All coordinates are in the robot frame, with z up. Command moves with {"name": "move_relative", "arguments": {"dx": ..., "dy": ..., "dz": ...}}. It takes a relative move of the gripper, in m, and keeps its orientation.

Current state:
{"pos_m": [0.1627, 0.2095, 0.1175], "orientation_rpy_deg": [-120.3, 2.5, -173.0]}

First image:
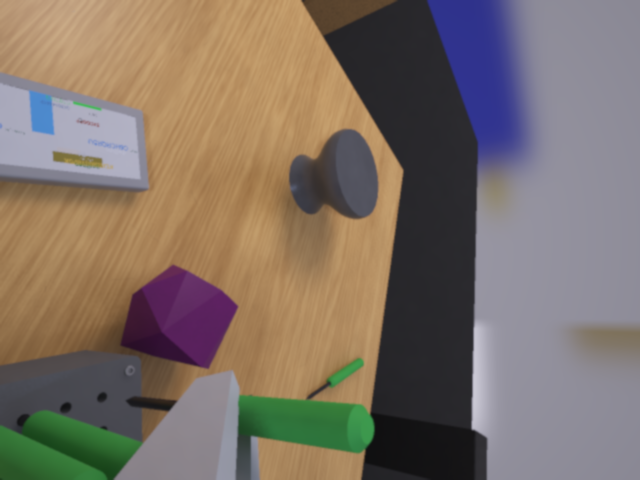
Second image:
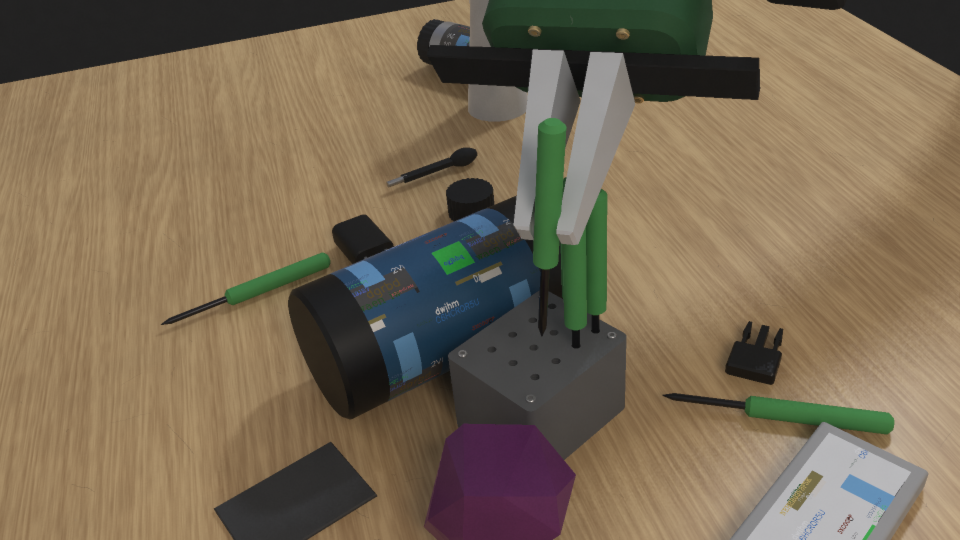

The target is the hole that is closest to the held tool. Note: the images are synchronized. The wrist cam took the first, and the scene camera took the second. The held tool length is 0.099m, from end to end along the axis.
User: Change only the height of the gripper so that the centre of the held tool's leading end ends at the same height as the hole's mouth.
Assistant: {"name": "move_relative", "arguments": {"dx": 0.0000, "dy": 0.0000, "dz": -0.0223}}
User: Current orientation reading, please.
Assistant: [-120.3, 2.5, -173.0]
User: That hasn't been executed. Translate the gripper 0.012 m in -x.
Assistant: {"name": "move_relative", "arguments": {"dx": -0.0120, "dy": 0.0000, "dz": 0.0000}}
